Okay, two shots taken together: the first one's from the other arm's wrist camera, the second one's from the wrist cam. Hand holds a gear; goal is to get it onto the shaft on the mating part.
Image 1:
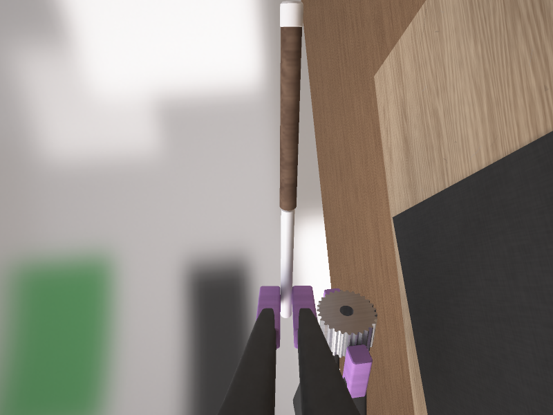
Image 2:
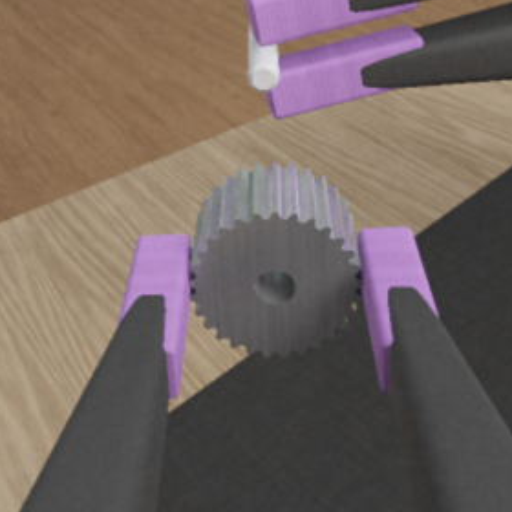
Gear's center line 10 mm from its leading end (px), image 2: (275, 264)
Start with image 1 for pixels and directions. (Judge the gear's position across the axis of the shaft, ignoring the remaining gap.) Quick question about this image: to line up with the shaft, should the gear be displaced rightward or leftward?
It should be displaced leftward.
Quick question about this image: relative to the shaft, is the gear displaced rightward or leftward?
It's displaced rightward.
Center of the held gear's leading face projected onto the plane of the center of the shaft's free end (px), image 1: (346, 309)
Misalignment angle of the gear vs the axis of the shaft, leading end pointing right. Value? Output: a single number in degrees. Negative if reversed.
-1
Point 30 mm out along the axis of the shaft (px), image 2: (265, 157)
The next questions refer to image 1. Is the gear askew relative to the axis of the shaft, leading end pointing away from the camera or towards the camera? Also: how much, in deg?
1 deg towards
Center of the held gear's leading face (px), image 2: (274, 231)
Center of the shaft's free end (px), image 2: (263, 79)
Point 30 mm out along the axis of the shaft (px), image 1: (285, 356)
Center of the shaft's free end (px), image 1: (285, 314)
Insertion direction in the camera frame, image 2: [0.00, -0.33, 0.94]
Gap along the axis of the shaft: 0.6 mm
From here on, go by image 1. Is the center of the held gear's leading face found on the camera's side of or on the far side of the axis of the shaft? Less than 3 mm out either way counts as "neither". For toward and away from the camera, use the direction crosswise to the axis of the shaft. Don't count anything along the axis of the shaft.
Far side
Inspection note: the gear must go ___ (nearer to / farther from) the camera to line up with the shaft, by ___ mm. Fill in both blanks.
Nearer to, 8.3 mm
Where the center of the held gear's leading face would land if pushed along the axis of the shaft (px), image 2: (274, 230)
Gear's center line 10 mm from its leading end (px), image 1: (345, 324)
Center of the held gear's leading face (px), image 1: (346, 310)
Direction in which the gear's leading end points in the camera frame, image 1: [-0.03, -0.88, -0.48]
